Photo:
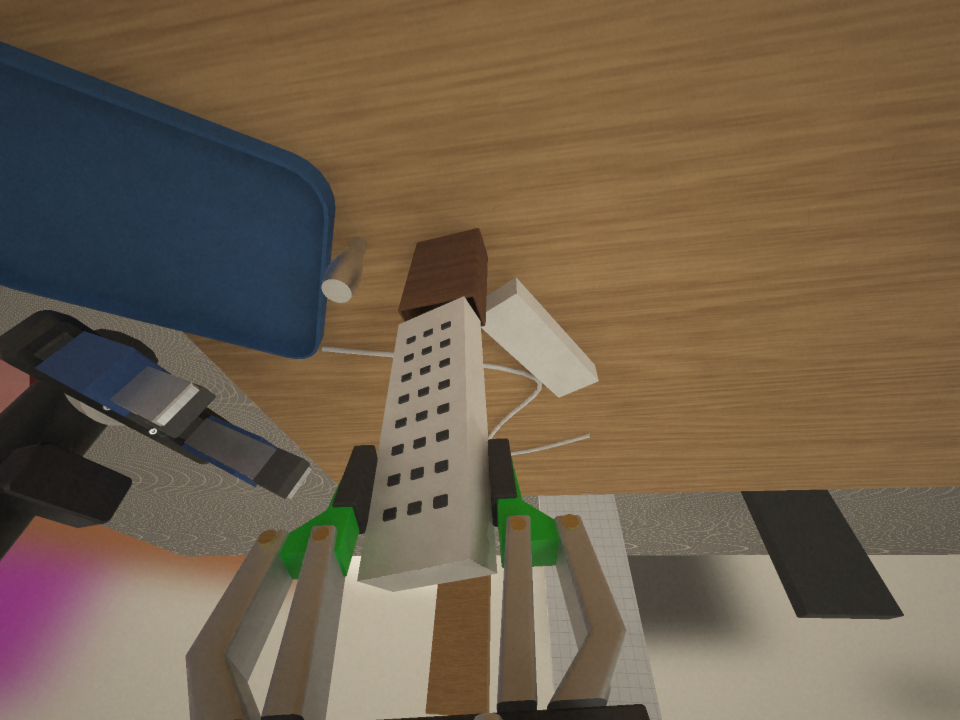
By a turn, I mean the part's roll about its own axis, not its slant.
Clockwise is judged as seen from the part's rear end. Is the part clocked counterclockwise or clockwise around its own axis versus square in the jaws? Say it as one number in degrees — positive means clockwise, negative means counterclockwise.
-25
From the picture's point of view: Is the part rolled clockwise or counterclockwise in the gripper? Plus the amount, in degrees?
25 degrees counterclockwise
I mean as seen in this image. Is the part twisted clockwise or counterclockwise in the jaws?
counterclockwise
